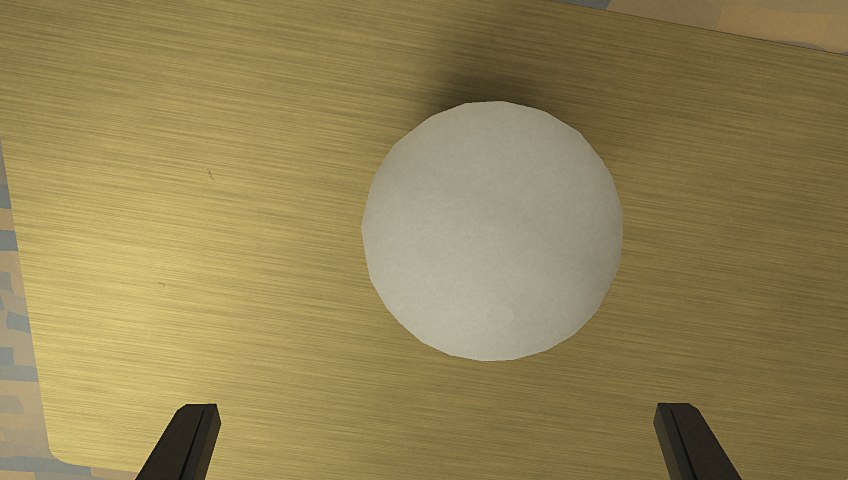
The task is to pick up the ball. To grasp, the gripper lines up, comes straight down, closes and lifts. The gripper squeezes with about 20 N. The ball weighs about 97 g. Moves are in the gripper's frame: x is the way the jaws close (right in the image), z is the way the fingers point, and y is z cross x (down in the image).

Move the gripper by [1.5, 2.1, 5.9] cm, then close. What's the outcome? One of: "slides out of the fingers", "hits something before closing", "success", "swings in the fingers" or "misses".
slides out of the fingers
